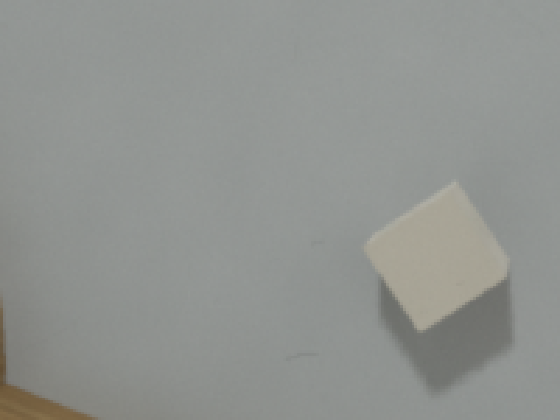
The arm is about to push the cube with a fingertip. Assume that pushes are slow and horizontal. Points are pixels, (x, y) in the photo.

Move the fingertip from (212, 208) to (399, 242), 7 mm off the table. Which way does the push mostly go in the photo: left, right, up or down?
right

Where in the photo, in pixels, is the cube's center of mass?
(438, 254)

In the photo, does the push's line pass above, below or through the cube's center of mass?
Through it

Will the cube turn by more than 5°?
No.
